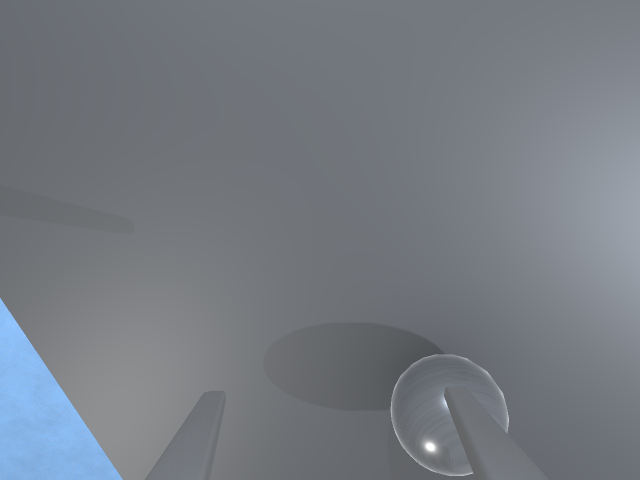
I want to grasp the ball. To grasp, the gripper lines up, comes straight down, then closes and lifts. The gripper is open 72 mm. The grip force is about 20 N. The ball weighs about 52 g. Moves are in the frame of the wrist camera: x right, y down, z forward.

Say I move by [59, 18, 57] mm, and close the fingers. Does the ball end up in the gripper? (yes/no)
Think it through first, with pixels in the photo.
Open fingertips: [382, 392] and [538, 389]
Their height above the table: 35 mm
Way in: clear.
The fingers overlap it by 13 mm from their tips.
They meet a corner or a slope.
That's too steep for friction to hold.
Answer: no
